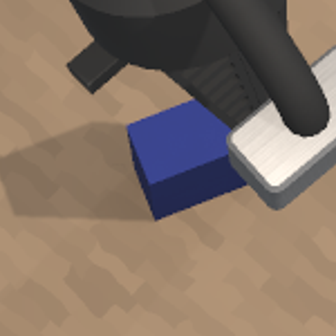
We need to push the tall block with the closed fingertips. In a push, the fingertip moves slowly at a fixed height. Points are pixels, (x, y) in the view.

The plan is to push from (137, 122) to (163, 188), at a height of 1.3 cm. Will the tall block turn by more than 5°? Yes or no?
Yes
